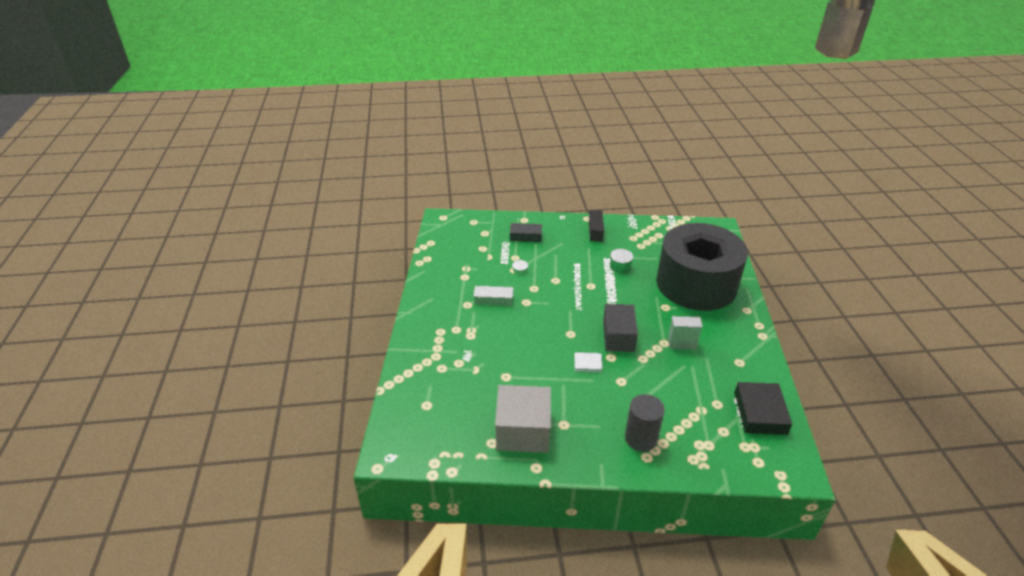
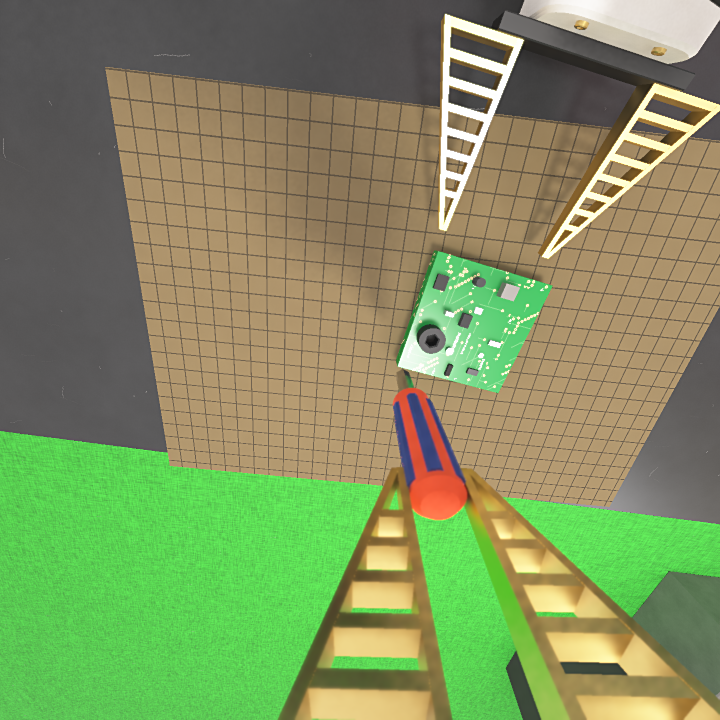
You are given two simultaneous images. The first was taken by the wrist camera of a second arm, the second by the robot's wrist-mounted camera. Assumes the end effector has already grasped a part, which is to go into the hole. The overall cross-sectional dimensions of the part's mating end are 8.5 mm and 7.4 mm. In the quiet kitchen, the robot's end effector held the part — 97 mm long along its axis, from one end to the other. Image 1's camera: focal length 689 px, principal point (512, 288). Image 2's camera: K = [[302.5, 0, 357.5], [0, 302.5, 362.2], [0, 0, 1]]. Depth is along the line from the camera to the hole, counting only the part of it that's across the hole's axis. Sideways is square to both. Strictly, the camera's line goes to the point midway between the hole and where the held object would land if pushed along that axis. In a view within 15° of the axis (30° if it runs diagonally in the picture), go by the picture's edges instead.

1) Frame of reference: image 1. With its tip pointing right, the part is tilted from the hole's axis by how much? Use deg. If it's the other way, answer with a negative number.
0
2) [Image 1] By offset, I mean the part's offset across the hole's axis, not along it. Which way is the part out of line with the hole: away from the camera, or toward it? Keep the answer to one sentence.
It is out of line away from the camera.
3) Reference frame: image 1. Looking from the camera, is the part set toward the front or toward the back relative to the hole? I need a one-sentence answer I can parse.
It is set toward the back.
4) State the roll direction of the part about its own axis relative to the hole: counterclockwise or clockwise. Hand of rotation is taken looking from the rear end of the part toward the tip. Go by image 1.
counterclockwise
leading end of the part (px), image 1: (835, 52)
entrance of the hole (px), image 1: (705, 246)
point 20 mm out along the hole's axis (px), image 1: (722, 169)
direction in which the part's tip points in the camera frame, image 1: [0.00, 0.77, 0.64]
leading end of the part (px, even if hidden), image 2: (402, 375)
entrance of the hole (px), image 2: (432, 341)
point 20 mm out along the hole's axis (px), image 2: (438, 350)
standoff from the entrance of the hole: 39.6 mm
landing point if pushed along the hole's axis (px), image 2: (396, 352)
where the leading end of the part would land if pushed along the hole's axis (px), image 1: (786, 212)
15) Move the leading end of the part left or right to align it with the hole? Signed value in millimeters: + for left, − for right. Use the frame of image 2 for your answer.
-26.5
